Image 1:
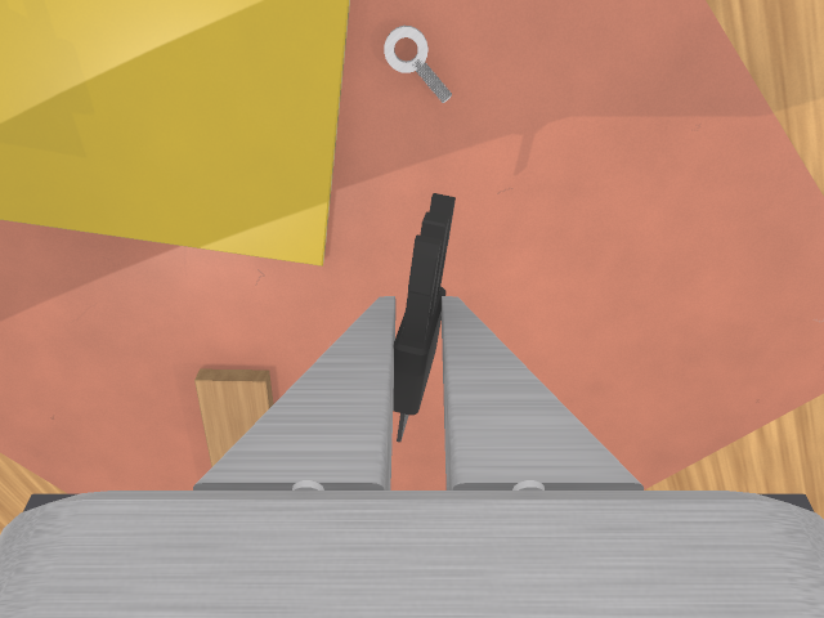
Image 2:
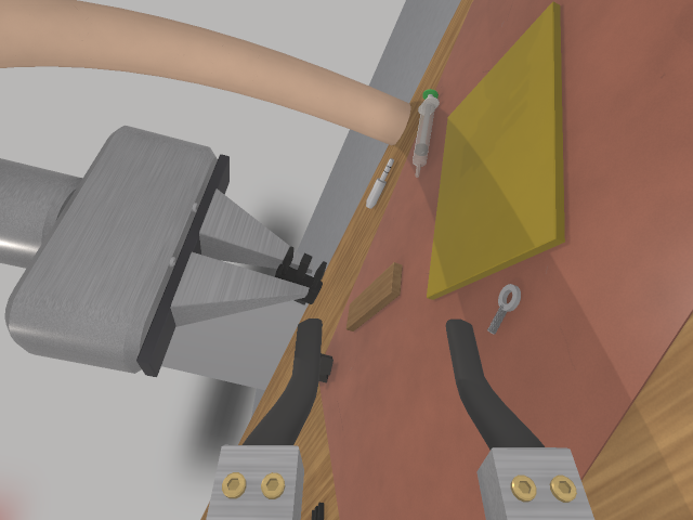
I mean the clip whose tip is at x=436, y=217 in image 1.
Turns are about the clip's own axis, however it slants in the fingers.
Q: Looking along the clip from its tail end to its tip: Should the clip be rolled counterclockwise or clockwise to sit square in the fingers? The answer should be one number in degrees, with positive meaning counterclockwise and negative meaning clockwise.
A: -12
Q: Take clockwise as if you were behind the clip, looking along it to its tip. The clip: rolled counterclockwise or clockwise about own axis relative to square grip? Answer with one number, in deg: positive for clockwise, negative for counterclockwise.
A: -12
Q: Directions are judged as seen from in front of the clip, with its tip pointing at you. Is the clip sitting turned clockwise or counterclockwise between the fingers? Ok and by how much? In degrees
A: 12 degrees clockwise
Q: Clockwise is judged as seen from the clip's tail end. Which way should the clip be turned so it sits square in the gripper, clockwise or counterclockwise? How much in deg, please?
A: 12 degrees clockwise
